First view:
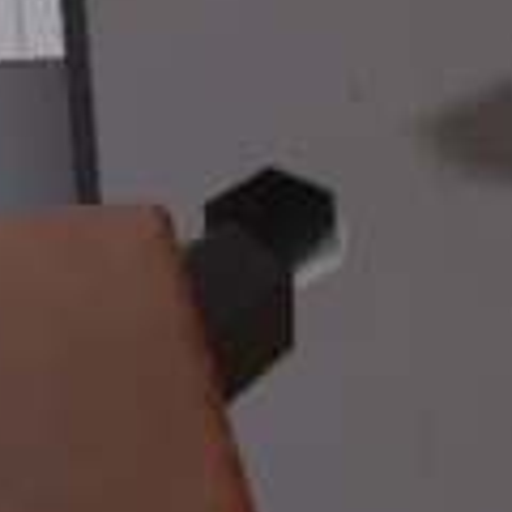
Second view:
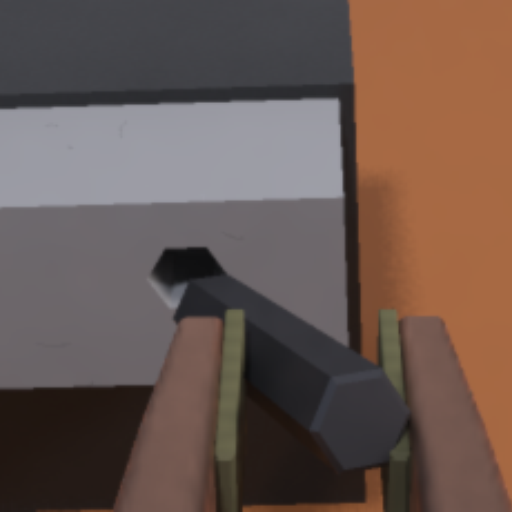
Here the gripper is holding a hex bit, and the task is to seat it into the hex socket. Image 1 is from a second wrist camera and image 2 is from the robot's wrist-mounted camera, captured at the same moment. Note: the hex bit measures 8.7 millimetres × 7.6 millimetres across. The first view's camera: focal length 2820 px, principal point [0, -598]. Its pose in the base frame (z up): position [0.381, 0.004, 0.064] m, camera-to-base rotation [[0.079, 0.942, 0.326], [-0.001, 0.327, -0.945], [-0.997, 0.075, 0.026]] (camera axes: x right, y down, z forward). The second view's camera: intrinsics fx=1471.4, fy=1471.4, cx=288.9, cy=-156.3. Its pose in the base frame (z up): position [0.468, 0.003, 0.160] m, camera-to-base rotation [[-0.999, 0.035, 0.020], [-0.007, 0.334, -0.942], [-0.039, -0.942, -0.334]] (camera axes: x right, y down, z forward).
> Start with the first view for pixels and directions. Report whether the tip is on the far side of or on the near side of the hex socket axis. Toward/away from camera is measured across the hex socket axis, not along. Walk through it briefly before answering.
The first view: tip at [234, 296], hex socket at [273, 233]
The second view: tip at [210, 311], hex socket at [188, 278]
Let g be the gap along the axis, d the offset away from the first view's camera, and s the offset to the right in the first view
s ≈ -2.8 mm
In the first view it looks 3.1 mm out along the axis: 0.59 g + 0.81 d + 0.01 s = 3.1
In the second view it looks 2.8 mm across the axis (right is positive): -0.97 d + 0.23 s = 2.8
Solving: g = 10.2 mm, d = -3.6 mm
=> Near side
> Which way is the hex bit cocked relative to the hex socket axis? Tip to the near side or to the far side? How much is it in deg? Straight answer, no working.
23° to the far side
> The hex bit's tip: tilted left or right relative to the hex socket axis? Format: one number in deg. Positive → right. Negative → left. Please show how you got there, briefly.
Tip at [234, 296]
10 mm back along its center line: [167, 348]
If it were straight, that would be at [249, 413]
The difference has a component of 72.2 px left
At about 18.67 px/mm, that's 72.2 / 18.67 = 3.9 mm
Its tail end leans asin(3.9 / 10) = 23° that way, so its tip points right
=> 23
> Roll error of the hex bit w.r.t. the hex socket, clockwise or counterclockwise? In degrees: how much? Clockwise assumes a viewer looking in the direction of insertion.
2° clockwise
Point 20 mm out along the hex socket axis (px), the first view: [307, 457]
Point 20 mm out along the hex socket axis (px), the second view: [174, 396]
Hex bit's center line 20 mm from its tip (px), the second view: [263, 350]
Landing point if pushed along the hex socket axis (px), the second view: [215, 255]
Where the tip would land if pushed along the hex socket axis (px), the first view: [221, 189]
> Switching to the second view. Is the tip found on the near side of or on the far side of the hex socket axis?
Near side
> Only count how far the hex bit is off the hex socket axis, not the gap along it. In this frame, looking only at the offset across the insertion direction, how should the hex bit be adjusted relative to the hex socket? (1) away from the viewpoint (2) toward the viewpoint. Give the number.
1
